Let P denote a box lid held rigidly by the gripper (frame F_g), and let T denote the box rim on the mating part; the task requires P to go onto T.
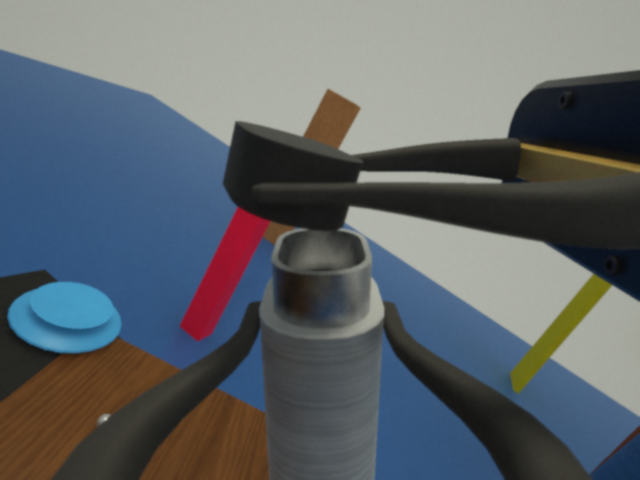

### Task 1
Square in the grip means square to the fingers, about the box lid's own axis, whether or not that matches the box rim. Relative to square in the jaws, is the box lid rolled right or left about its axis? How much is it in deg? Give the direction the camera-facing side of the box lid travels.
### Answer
right, 21°
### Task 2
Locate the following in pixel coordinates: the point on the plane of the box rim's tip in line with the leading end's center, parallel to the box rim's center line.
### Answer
(282, 247)
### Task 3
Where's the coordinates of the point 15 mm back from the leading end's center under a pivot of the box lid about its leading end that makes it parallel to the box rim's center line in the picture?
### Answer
(279, 148)
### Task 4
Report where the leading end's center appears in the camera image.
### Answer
(280, 202)
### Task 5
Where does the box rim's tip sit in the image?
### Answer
(321, 247)
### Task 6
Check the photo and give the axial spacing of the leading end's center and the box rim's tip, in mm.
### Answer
14 mm
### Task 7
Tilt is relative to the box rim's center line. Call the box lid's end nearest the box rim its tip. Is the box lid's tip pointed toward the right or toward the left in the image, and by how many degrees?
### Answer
Toward the left, 16°
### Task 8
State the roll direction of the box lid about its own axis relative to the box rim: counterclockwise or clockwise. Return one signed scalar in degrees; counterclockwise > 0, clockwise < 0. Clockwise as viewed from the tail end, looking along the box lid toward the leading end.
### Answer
+21
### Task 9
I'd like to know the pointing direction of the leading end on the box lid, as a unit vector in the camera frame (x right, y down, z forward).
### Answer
[-0.27, 0.92, 0.29]
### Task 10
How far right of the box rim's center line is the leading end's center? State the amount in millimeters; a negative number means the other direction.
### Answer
-12
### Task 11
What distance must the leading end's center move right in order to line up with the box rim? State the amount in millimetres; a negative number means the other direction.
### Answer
+12
